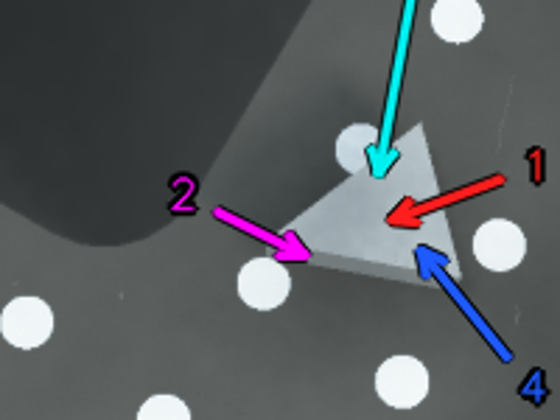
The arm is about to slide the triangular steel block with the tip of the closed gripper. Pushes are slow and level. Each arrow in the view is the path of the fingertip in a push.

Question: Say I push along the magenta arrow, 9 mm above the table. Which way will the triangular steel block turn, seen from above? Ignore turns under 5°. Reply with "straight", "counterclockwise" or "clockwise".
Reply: counterclockwise
